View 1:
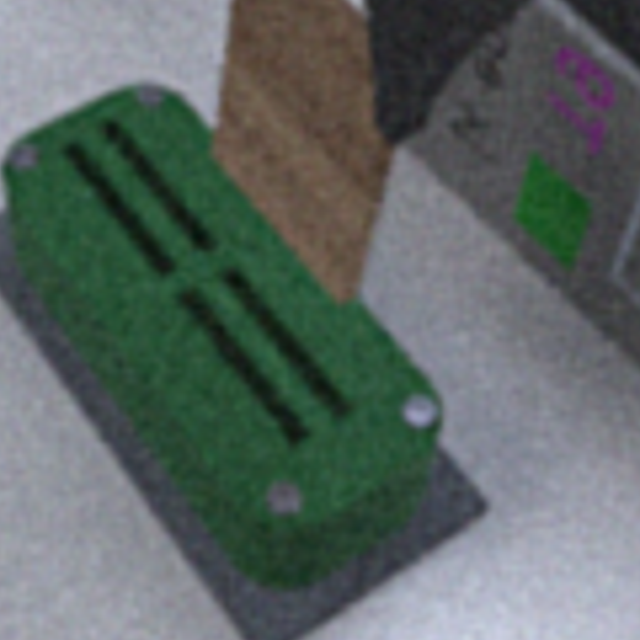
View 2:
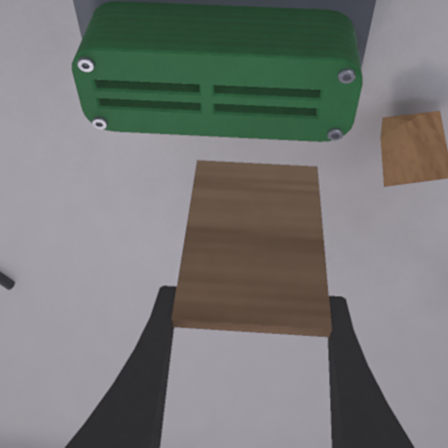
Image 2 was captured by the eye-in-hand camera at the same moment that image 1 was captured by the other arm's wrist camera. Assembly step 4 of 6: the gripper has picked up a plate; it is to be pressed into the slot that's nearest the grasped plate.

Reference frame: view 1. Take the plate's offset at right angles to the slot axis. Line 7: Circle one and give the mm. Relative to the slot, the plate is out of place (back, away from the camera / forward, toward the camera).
Back, away from the camera, 1.6 mm
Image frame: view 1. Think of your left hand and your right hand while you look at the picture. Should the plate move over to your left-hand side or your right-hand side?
It should move over to the right-hand side.
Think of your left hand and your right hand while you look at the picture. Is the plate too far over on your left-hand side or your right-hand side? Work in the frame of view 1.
It's too far over on the left-hand side.
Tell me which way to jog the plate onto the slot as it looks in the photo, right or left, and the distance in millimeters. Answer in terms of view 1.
Right, 1.5 millimeters
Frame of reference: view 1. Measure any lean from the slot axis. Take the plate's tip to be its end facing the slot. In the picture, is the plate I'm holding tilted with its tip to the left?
Yes
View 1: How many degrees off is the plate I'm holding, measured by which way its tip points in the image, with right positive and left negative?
-4°
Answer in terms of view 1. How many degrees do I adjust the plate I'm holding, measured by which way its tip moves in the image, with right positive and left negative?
4°
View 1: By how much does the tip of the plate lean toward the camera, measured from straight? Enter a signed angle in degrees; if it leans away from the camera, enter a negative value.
4°
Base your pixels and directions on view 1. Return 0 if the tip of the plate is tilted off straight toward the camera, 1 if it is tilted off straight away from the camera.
0
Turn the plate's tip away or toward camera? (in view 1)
away
